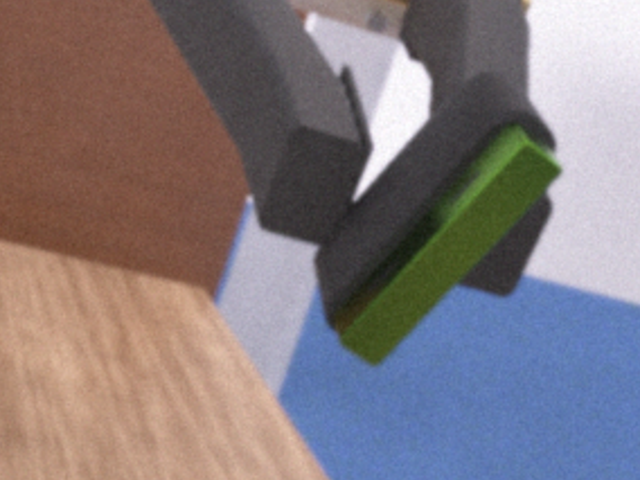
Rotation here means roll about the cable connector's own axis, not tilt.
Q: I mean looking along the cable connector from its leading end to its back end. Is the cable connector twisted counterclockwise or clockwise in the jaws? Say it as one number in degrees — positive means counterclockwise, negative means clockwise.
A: -20
